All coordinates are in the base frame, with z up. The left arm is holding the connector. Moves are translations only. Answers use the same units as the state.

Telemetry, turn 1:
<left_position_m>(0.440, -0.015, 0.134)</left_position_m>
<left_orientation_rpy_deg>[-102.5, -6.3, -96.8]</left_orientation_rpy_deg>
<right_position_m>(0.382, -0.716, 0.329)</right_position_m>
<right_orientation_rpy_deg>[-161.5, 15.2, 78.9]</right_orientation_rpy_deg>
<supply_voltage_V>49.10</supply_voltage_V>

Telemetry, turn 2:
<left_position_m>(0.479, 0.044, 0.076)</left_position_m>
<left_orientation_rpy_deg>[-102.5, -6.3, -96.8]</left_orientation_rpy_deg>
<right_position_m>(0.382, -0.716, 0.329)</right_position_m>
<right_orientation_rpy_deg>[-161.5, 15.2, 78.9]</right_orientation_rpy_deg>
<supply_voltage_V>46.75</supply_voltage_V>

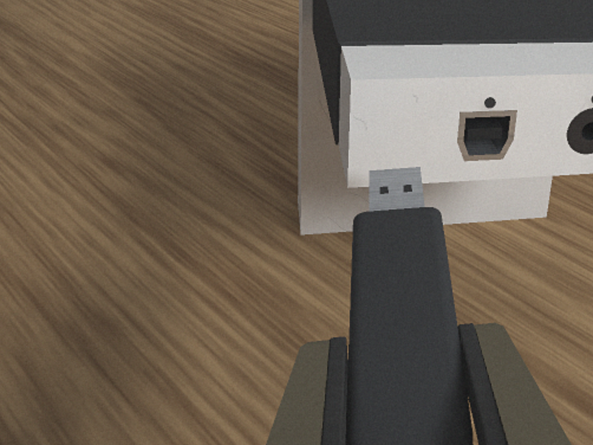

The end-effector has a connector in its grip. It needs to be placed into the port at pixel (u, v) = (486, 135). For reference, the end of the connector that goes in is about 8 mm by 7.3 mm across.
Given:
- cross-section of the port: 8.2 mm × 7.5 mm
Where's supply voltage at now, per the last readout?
46.75 V
